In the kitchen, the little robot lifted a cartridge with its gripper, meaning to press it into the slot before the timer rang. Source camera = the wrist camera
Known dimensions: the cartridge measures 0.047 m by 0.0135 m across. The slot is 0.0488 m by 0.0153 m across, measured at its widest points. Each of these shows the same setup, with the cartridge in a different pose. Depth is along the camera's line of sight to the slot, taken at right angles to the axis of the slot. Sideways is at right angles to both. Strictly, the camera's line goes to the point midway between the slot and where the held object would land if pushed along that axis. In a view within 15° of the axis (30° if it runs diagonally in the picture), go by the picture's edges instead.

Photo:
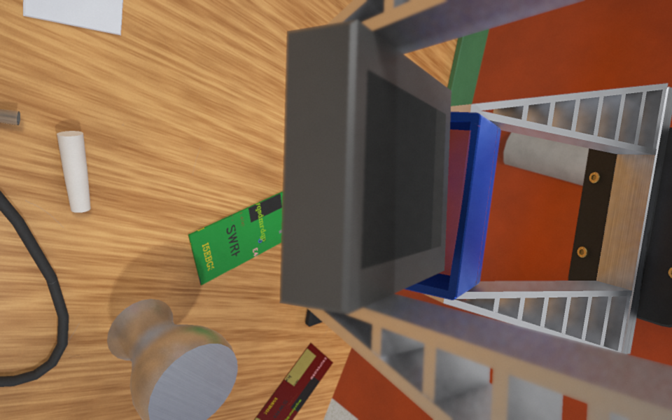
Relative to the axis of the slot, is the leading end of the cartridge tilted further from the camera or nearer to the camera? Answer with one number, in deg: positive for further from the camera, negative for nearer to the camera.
1

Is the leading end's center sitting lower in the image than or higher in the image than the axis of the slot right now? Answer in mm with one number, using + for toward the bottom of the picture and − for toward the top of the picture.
-6.3

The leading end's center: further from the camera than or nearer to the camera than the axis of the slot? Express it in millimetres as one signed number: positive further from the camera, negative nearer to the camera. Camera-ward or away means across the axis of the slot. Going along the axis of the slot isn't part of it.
-0.9
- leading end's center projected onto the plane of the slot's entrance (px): [437, 182]
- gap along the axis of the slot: 12.0 mm

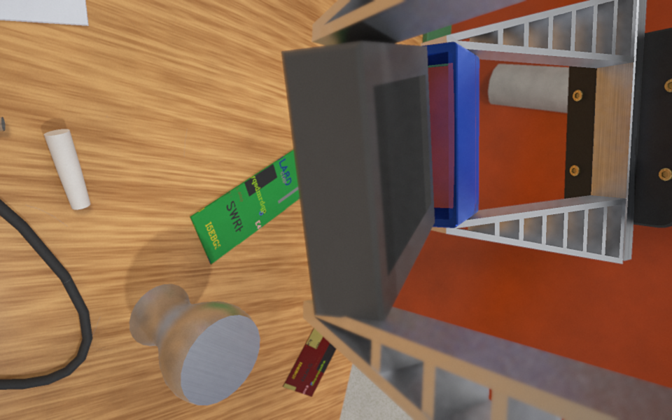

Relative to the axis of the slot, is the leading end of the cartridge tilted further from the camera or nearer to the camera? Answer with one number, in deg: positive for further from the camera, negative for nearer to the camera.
7

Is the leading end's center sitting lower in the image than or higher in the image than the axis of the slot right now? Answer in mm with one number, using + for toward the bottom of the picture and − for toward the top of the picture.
0.0

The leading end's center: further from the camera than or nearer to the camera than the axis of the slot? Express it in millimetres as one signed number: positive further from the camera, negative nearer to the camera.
-0.2
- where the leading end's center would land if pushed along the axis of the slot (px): [424, 138]
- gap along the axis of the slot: 15.1 mm

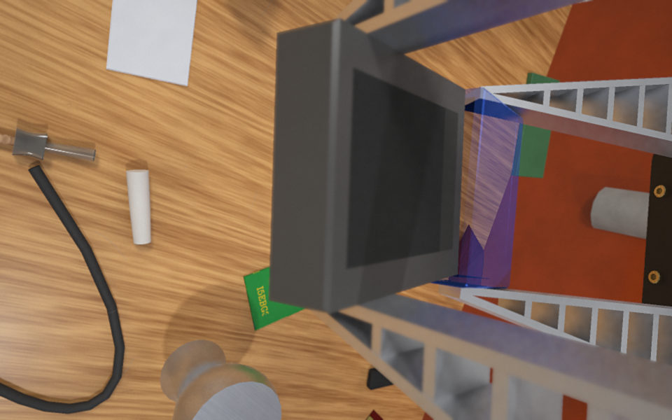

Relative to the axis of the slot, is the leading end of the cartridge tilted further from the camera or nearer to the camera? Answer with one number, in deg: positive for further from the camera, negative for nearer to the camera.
8

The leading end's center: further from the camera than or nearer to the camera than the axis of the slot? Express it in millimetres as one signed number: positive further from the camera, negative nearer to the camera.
-2.3
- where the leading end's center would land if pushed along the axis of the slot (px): [448, 186]
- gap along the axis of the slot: 6.3 mm

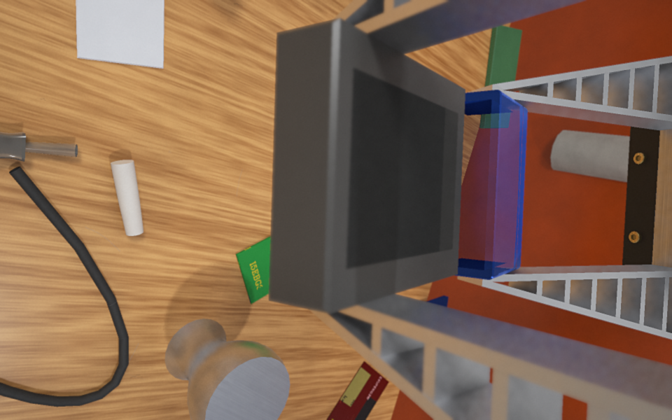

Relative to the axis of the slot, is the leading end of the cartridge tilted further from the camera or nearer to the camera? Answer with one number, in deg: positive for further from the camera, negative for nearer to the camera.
0

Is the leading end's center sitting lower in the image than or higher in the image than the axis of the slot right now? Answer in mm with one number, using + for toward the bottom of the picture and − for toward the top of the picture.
0.0

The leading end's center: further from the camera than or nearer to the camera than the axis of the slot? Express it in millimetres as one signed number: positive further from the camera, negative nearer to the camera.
0.0
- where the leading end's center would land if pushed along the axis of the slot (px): [462, 184]
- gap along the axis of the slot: 17.6 mm

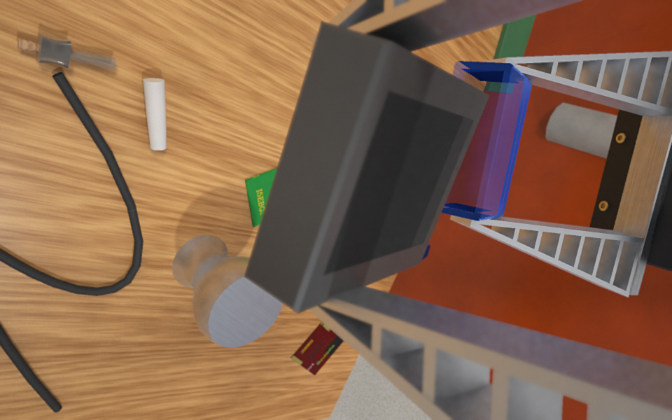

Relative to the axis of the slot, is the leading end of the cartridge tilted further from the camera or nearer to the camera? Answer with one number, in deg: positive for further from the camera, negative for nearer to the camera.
2

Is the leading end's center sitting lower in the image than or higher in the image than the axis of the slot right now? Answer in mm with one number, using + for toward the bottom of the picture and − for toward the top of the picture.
12.0

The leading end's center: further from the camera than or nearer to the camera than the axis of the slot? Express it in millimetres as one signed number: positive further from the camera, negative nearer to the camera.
-8.2
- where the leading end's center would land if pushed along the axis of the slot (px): [482, 178]
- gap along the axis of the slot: 45.0 mm

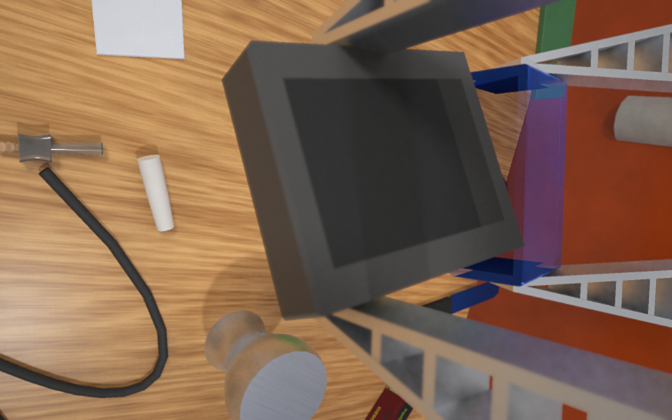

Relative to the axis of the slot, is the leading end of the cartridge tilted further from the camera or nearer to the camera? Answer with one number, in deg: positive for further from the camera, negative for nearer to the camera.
-12

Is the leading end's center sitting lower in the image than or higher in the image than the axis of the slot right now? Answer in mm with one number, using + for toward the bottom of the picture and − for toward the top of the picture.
-5.1

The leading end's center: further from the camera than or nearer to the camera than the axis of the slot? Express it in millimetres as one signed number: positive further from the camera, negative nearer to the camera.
0.0
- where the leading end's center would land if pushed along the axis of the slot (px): [486, 156]
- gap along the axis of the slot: 7.6 mm

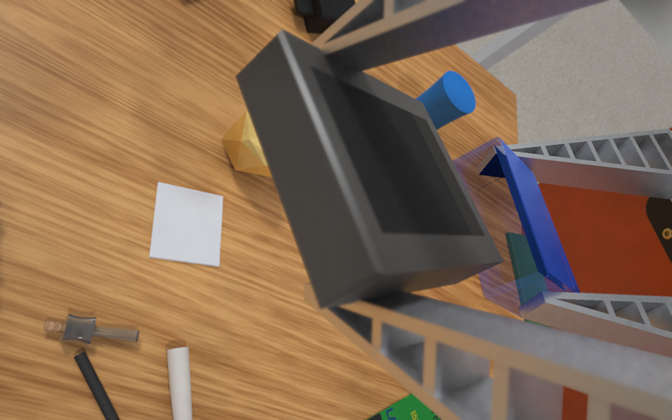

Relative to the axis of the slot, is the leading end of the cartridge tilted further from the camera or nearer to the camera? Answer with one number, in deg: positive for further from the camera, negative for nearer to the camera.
18

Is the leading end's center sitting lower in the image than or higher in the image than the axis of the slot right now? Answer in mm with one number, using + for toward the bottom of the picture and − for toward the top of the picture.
4.2

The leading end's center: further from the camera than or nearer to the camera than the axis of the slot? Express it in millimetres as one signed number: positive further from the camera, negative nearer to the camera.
-8.8
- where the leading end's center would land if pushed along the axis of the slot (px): [502, 237]
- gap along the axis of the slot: 37.1 mm

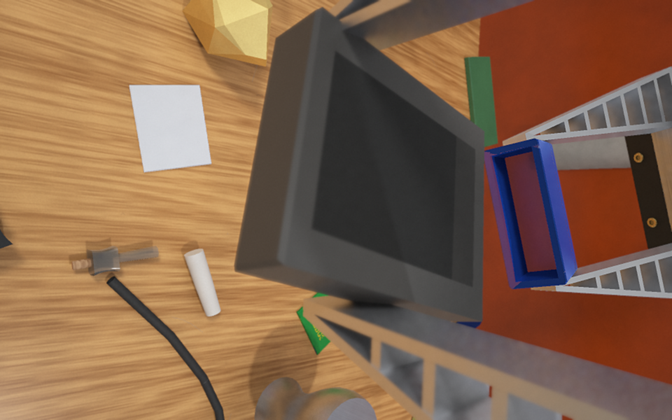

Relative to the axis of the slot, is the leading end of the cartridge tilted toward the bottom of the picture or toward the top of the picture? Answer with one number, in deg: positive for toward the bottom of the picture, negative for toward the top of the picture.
20

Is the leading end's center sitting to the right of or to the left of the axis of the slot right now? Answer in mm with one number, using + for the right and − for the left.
0.2

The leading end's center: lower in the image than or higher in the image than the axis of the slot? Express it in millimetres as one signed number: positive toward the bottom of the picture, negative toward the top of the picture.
-2.6
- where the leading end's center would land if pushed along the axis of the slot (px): [523, 208]

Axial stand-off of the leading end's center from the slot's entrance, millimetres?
Can't tell exactly from nearly end-on: probably 62 to 82 mm. A look from the side would help.
